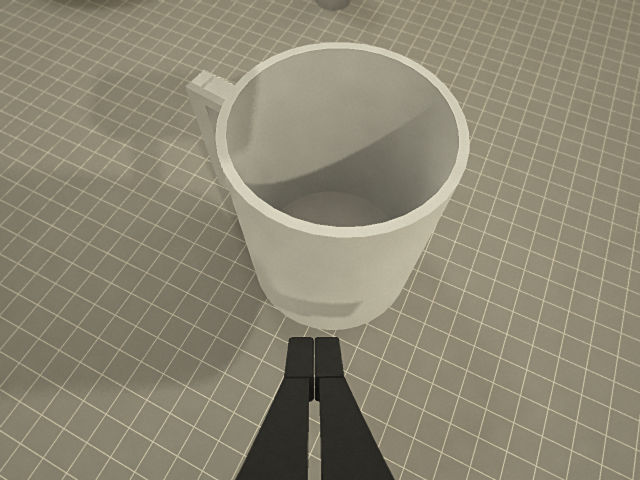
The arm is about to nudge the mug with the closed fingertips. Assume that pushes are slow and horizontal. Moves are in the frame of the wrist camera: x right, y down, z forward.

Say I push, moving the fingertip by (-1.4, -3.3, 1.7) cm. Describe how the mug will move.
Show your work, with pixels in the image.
The push goes from (314, 348) to (281, 260).
In the image, it goes mostly up.
The center of mass is at (324, 208). Projected to the push's height, it's at (324, 200).
The push's line passes left of the center of mass.
Pushing up, left of the center of mass, turns it clockwise.
Answer: It slides, and turns clockwise by about 10° (seen from above).

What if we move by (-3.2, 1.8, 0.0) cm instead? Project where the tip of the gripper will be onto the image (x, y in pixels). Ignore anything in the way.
(230, 396)

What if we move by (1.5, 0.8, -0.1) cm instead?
(354, 370)

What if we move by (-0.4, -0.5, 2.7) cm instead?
(306, 321)

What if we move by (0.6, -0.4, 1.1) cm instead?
(328, 332)
